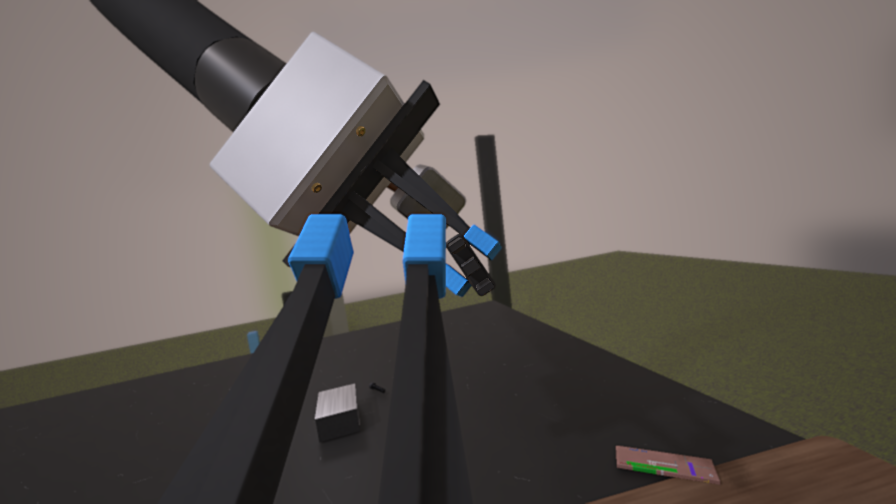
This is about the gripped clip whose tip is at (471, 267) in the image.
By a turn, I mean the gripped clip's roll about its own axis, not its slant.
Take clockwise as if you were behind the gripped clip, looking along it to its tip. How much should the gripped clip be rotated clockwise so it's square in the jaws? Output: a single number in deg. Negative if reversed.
18
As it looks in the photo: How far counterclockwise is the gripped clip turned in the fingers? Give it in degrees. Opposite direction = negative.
-18
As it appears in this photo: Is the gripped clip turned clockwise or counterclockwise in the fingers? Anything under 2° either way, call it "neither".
Clockwise
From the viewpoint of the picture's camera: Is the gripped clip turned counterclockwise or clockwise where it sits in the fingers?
Clockwise
